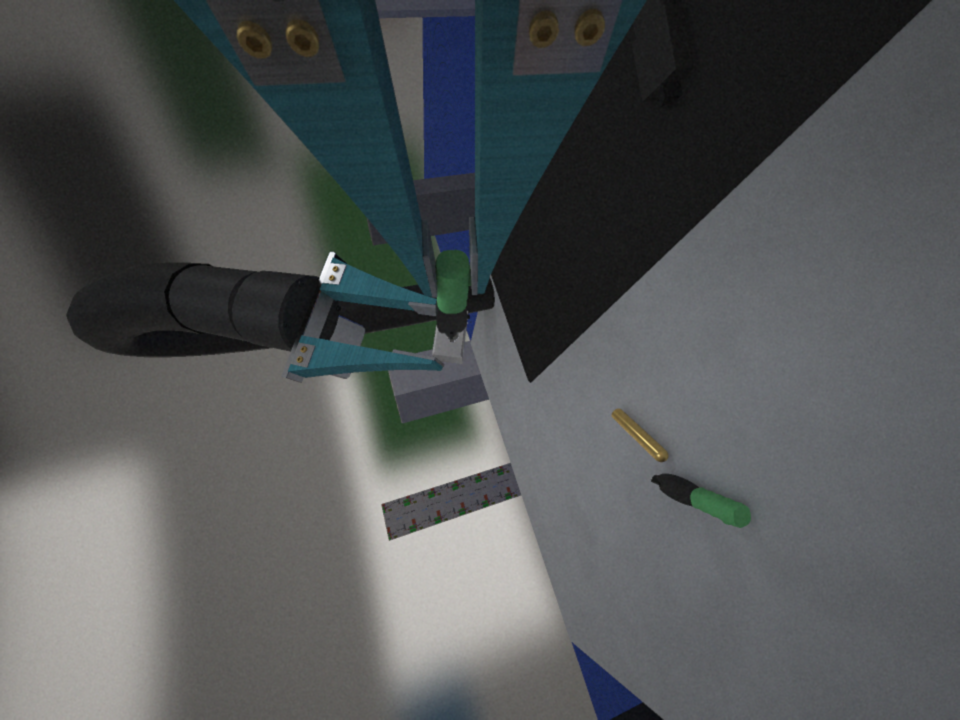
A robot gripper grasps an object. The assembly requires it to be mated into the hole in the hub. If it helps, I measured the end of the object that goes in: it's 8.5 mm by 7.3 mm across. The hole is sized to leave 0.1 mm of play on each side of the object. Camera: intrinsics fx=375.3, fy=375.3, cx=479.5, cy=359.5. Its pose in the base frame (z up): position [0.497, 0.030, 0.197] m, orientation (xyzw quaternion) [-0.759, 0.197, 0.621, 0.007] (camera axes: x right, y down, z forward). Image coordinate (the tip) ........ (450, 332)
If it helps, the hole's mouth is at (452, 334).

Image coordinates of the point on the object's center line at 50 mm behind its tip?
(451, 296)
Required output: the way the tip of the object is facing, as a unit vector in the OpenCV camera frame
[-0.09, 0.28, 0.96]
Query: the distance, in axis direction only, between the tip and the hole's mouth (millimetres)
13.6 mm
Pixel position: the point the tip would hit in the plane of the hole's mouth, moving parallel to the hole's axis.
(451, 339)
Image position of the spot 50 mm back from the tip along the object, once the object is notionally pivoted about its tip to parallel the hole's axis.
(447, 296)
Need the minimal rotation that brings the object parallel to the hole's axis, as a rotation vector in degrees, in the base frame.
[0, -2, 1]
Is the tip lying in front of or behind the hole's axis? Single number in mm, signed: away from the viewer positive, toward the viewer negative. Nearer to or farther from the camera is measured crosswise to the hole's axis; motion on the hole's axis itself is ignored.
-3.3
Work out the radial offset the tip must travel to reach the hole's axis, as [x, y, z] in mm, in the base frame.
[0.2, 3.0, -1.9]
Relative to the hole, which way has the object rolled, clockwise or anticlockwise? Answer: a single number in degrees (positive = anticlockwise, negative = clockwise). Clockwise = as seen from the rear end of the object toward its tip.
+12
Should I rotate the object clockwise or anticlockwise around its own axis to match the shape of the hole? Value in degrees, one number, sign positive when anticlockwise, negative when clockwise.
-12
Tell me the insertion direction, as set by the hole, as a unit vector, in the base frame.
[-0.99, 0.00, -0.12]
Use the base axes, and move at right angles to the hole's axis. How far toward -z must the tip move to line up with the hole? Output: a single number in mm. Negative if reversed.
+1.9
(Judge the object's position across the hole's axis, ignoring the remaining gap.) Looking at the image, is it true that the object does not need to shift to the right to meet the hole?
No
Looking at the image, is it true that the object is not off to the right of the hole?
Yes
